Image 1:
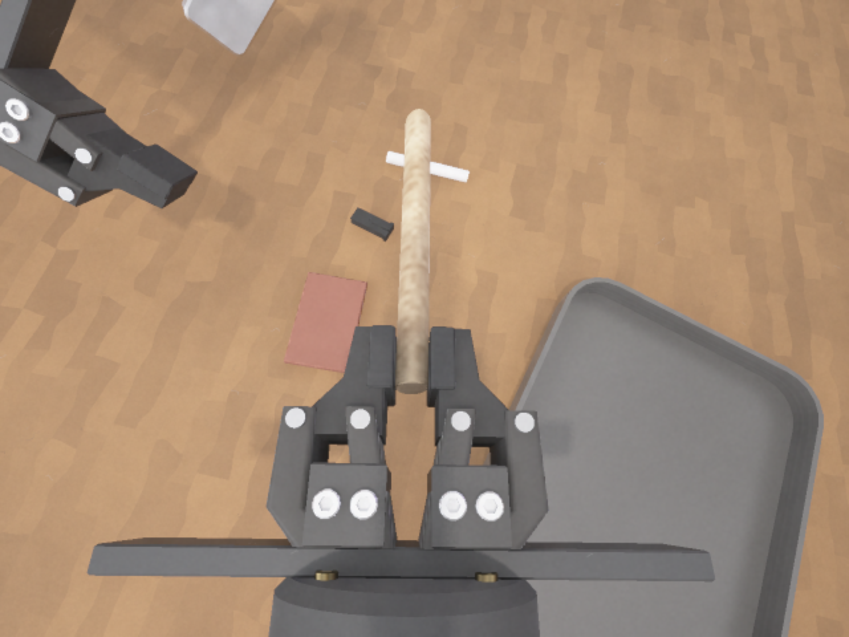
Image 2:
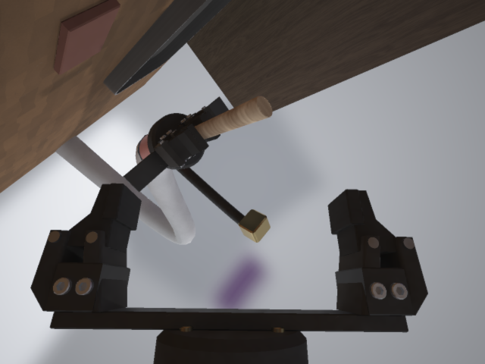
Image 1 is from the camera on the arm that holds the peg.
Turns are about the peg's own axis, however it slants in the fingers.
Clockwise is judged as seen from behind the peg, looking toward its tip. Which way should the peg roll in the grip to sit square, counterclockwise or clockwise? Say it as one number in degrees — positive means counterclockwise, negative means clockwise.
+4
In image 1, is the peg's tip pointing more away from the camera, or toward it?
Away
